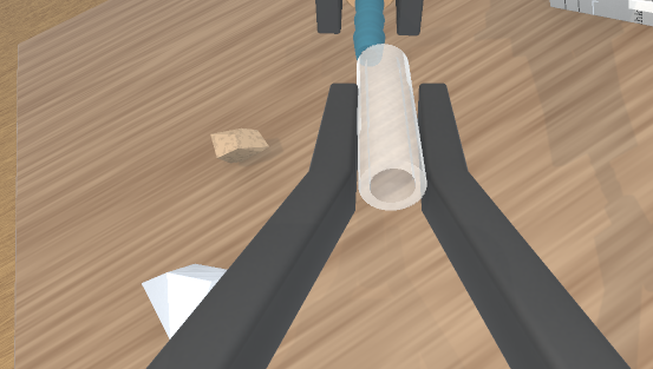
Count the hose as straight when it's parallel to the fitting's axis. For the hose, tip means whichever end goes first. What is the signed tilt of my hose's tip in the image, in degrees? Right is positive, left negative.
-1.8°
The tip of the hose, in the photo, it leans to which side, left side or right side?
left
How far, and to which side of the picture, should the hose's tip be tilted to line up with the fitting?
1.8° to the right
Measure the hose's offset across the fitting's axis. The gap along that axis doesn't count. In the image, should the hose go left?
Yes
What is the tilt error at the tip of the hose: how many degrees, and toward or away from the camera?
4.2° away from the camera
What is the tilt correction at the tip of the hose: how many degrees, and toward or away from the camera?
4.2° toward the camera
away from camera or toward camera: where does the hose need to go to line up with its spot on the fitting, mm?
toward camera, 2.1 mm
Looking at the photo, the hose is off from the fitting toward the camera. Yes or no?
No
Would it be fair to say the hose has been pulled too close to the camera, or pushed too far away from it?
pushed
